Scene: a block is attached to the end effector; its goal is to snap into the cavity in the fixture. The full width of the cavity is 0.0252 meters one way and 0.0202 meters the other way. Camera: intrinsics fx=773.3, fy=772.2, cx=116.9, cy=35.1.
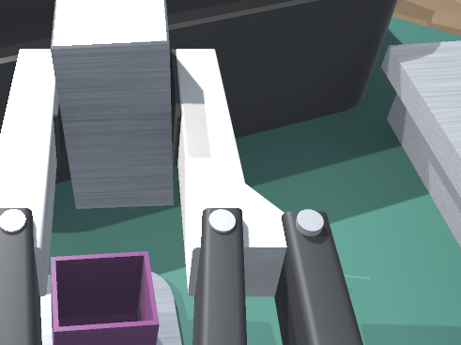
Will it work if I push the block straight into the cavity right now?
Not yet. Tilt the block's back end 6 degrees to the right, pivoting on its lower end. Turn it 6 degrees anticlockwise, as seen from its back end. Shift the block 3.4 mm to the left and 4.4 mm nearer to the camera. Then guide it straight in.

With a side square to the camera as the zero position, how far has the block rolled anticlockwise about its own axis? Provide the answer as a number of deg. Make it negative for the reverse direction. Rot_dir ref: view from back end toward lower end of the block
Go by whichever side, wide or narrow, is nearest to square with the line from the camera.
-4
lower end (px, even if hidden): [124, 178]
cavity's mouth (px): [103, 289]
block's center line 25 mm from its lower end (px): [118, 106]
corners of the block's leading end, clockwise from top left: [80, 153], [168, 149], [171, 204], [78, 208]
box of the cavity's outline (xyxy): [55, 255, 153, 326]
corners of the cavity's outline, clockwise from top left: [55, 260], [143, 255], [153, 320], [58, 326]
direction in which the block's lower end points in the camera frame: [0.06, 0.76, 0.65]
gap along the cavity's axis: 42.0 mm
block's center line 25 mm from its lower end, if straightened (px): [130, 105]
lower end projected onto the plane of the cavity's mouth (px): [116, 276]
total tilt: 6 degrees
